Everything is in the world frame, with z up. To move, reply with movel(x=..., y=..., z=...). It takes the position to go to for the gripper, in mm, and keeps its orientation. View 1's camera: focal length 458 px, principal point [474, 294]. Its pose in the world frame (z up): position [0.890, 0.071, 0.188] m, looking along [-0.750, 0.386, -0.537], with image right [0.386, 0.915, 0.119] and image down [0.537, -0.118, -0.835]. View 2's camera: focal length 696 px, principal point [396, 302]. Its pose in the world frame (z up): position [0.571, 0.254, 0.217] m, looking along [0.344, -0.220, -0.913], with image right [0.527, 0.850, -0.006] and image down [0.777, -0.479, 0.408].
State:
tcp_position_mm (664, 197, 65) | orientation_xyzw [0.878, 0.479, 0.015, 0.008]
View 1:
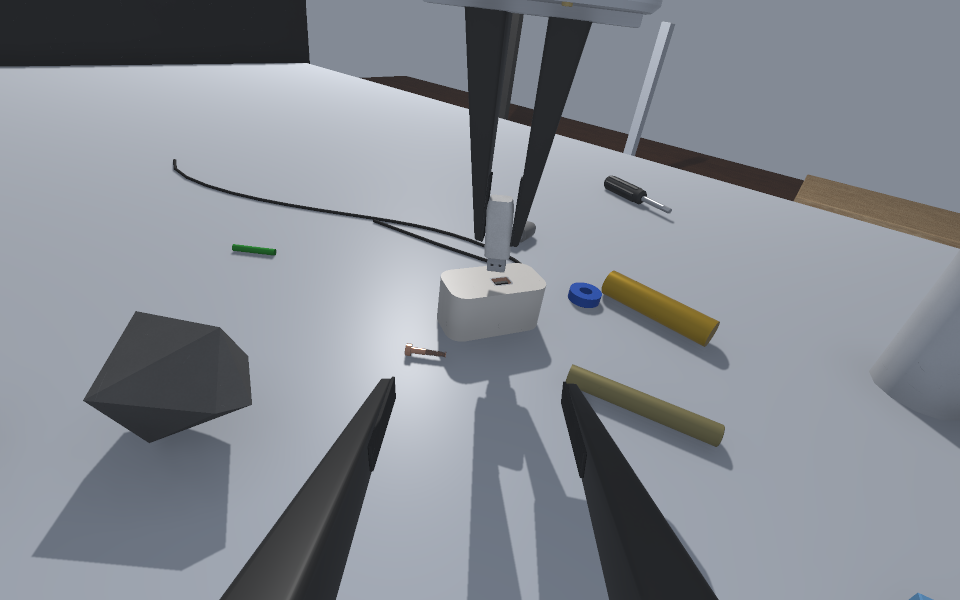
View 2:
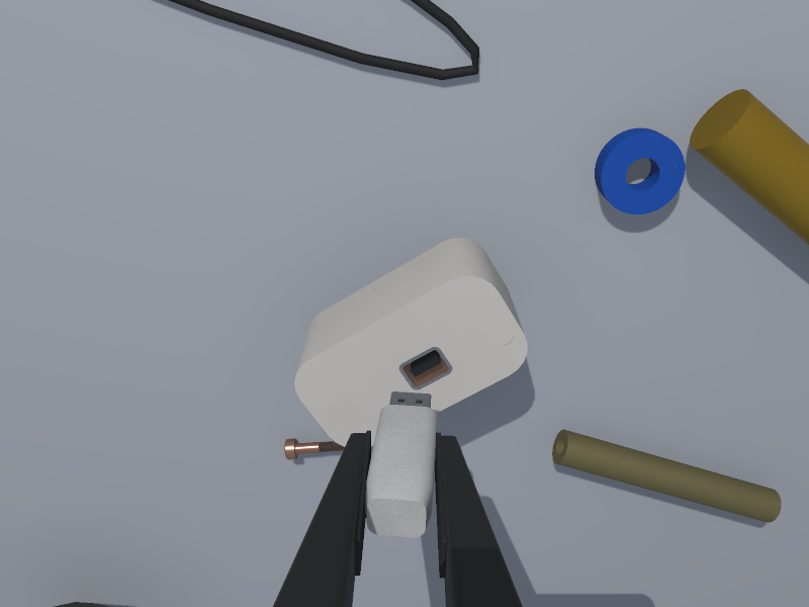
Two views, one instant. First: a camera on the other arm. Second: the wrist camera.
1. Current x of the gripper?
664

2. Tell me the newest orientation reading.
[0.878, 0.479, 0.015, 0.008]
